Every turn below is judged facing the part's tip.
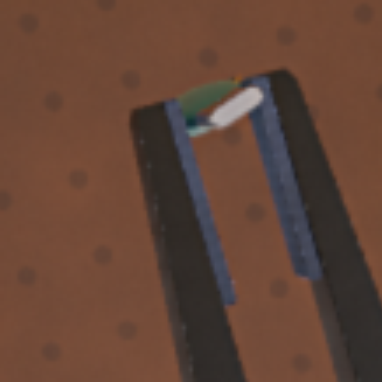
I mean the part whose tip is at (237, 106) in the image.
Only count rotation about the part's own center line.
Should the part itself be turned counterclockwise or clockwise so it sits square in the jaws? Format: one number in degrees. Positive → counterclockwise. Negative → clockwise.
-18
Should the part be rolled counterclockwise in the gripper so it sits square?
No
